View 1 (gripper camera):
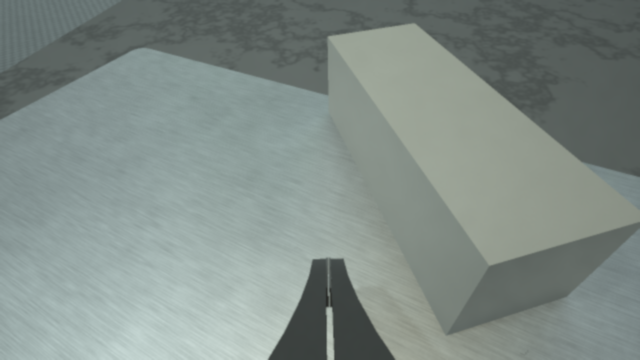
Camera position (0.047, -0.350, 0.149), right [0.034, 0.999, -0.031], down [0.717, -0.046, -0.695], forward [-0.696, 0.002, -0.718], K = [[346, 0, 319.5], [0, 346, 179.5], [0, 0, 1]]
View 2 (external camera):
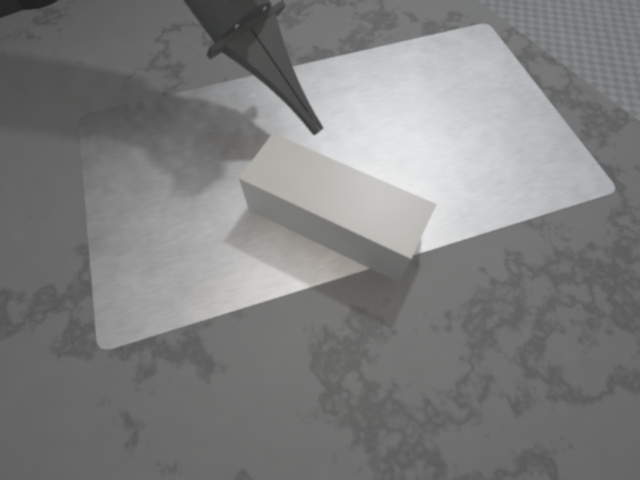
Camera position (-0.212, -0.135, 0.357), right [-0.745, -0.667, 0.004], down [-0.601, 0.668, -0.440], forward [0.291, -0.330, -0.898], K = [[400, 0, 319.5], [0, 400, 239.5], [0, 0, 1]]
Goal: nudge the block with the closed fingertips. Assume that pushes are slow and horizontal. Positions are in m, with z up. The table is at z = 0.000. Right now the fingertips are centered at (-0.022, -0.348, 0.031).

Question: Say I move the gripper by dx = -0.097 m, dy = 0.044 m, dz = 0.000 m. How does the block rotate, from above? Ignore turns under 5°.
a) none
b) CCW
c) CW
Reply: c
